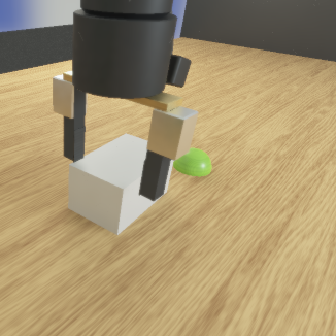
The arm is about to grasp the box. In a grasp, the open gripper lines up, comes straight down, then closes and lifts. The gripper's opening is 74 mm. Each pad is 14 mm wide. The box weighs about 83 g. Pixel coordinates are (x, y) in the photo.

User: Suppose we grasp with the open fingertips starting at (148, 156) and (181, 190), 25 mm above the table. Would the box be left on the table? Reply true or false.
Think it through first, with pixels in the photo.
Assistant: Way in: clear.
The fingers overlap it by 28 mm from their tips.
They meet a corner or a slope.
That's too steep for friction to hold.
Answer: true
